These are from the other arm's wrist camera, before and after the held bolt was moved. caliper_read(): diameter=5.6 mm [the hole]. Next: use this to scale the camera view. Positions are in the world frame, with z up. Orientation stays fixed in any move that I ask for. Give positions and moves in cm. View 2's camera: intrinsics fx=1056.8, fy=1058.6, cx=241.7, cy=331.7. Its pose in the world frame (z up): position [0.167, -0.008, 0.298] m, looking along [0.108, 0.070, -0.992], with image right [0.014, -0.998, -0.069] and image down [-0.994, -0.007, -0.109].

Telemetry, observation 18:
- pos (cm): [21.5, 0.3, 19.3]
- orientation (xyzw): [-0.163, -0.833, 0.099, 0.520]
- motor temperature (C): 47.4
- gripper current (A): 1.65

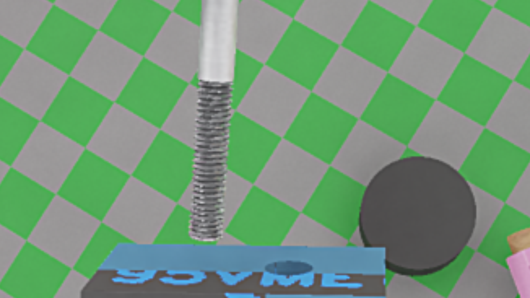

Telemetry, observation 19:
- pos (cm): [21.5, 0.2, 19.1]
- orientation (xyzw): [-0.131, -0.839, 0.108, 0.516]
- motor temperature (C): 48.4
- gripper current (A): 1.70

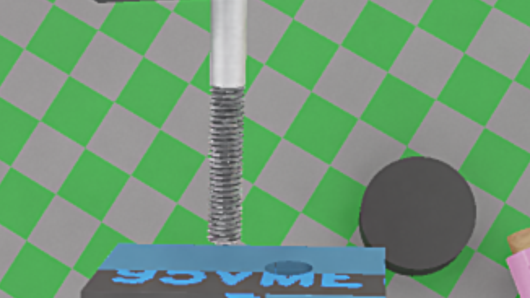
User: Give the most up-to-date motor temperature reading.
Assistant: 48.4 C
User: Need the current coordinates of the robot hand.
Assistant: [21.5, 0.2, 19.1]
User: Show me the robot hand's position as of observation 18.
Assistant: [21.5, 0.3, 19.3]
